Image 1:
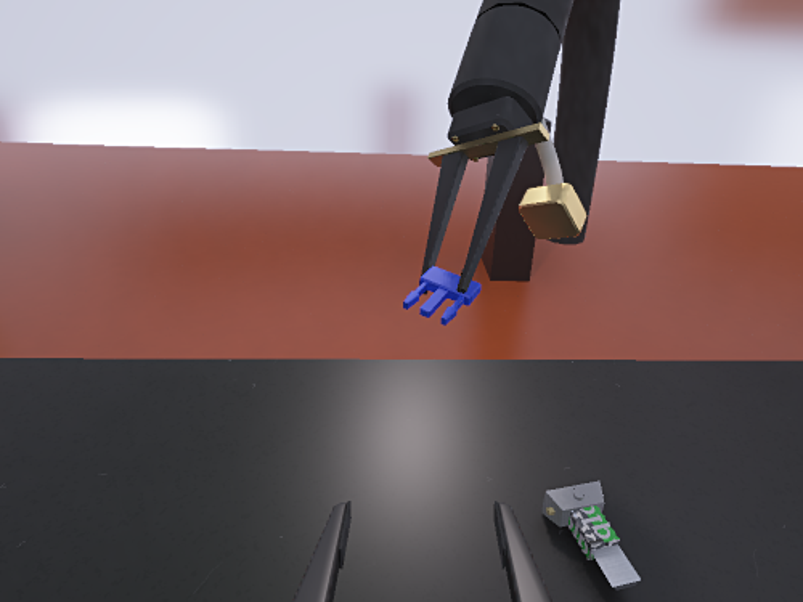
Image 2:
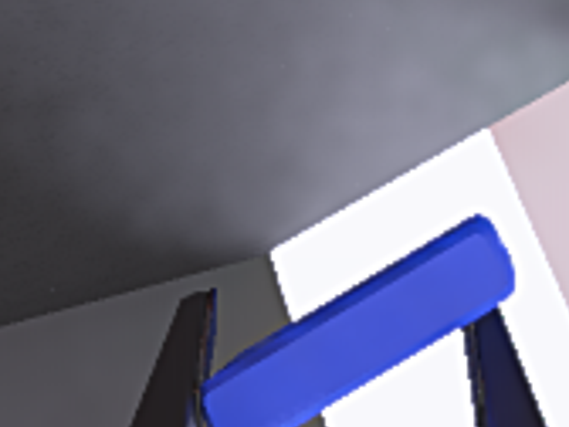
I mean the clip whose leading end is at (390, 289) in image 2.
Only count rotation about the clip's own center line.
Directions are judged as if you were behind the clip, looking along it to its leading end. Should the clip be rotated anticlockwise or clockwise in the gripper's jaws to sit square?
clockwise

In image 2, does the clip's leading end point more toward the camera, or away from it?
away
